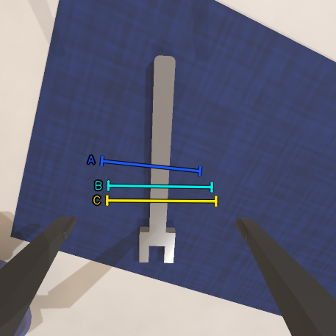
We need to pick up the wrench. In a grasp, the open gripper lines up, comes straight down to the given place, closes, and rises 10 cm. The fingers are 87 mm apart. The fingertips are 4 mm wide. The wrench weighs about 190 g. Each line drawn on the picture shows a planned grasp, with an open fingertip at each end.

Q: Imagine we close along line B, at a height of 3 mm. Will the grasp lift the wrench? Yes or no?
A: Yes
